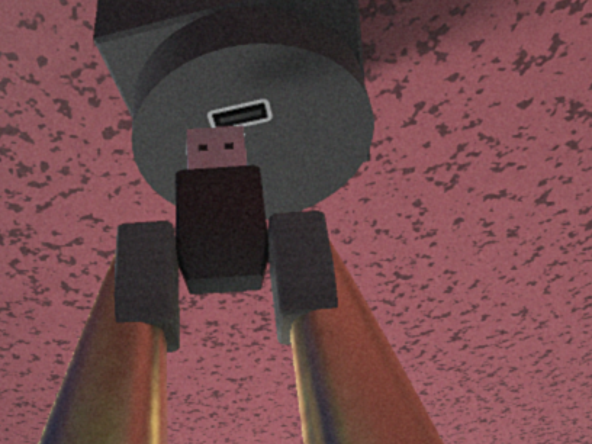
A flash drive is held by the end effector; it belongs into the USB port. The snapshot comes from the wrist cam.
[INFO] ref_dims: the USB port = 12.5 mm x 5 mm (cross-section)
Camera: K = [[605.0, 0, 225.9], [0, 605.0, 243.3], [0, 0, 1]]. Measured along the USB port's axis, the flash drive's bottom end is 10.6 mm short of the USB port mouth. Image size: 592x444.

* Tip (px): (215, 134)
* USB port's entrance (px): (239, 115)
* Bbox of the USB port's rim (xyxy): [210, 101, 268, 129]
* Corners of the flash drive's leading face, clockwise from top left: (185, 128), (243, 124), (243, 139), (187, 143)
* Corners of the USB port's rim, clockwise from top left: (210, 113), (264, 101), (268, 117), (216, 129)
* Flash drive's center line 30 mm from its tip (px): (222, 253)
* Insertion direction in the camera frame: [-0.05, -0.80, 0.59]
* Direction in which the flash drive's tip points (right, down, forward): [-0.06, -0.83, 0.55]
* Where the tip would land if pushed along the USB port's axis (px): (213, 100)
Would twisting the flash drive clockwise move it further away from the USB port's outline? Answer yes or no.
Yes
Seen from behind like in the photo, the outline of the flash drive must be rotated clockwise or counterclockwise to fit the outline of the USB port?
counterclockwise
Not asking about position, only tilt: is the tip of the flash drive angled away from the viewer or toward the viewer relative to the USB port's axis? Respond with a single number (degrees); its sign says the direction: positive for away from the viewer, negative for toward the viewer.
-2.8
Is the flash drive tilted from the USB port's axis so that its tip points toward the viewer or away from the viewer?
Toward
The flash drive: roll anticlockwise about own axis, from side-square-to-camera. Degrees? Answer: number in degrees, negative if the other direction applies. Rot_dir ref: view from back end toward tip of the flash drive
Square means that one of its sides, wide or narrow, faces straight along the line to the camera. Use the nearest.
0.0
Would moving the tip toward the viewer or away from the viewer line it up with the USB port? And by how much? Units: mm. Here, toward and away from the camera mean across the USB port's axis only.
Away, 5 mm
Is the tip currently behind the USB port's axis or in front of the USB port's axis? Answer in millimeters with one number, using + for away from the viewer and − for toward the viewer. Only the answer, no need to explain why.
-5
